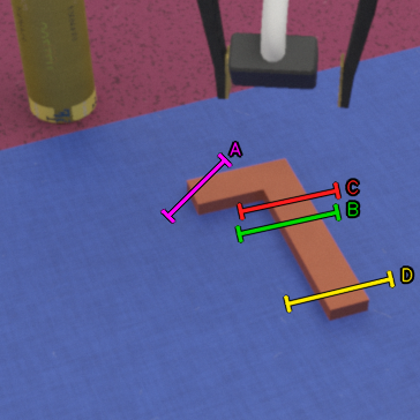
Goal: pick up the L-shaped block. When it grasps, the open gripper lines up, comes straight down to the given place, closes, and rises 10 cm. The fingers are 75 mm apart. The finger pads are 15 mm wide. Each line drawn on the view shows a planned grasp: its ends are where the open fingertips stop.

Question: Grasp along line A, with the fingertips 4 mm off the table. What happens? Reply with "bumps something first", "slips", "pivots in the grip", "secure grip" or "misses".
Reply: slips
